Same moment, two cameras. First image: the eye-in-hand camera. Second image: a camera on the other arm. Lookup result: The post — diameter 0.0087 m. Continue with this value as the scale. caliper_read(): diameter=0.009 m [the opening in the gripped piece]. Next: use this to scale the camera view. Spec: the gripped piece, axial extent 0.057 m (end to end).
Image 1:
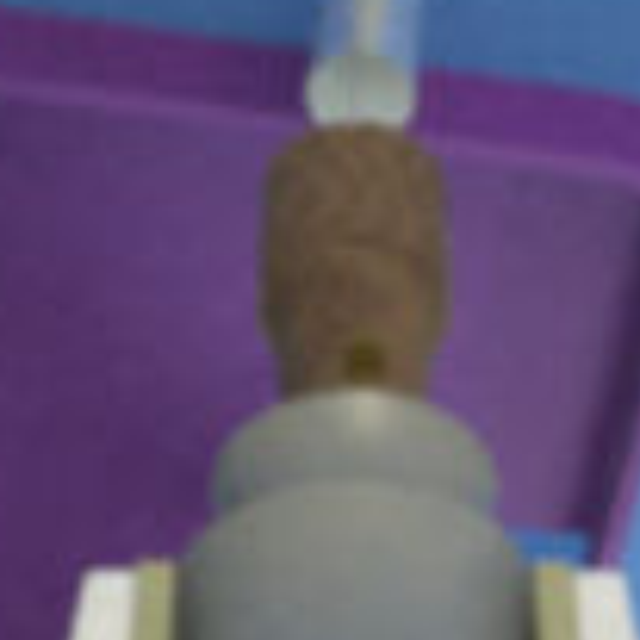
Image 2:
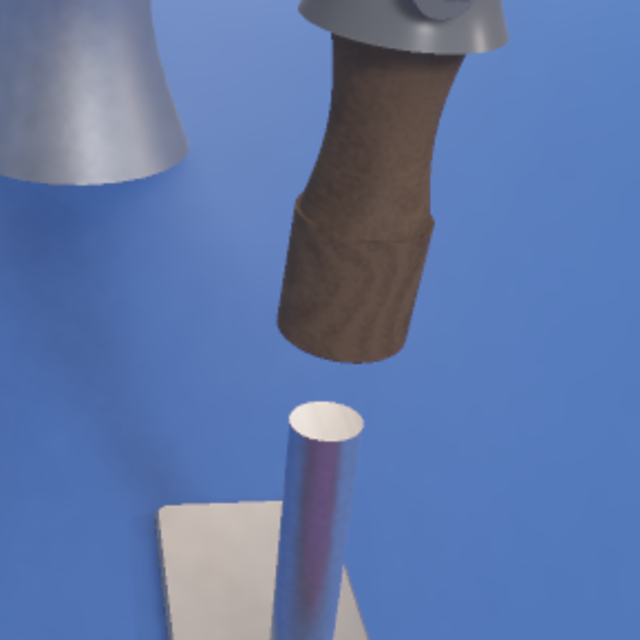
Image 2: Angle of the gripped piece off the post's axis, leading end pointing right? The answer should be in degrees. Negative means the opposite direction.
-4

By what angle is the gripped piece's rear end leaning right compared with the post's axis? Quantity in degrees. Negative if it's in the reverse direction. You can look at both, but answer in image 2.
+4

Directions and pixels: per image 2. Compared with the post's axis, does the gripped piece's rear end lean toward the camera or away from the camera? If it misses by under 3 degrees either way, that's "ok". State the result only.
ok

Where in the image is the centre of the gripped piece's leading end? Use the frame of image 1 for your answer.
x=354, y=192

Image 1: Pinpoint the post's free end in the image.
x=360, y=96

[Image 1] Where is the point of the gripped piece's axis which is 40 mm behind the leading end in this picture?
x=354, y=579

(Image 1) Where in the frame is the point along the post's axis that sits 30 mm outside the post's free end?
x=335, y=334

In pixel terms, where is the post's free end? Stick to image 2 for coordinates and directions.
x=326, y=420

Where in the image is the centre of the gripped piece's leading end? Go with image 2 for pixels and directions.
x=340, y=330

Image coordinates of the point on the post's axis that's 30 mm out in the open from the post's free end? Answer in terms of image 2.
x=355, y=168

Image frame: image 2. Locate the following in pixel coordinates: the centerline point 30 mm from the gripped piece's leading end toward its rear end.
x=397, y=47

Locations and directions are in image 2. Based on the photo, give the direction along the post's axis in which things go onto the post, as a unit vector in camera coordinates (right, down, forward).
[-0.03, 0.79, 0.61]

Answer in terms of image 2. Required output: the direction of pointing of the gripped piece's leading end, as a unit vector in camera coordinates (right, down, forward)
[-0.10, 0.77, 0.63]

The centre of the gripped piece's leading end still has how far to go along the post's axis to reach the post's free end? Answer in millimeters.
12.1 mm

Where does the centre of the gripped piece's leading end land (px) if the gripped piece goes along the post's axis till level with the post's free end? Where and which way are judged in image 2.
x=329, y=423

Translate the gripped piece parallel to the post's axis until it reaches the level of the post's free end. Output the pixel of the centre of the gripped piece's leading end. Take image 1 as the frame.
x=363, y=103

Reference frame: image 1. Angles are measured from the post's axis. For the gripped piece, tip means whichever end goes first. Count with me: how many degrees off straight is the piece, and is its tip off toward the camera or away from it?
2 degrees, toward the camera.

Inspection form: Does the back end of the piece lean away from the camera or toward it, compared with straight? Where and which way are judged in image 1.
The back end leans 2° away from the camera.
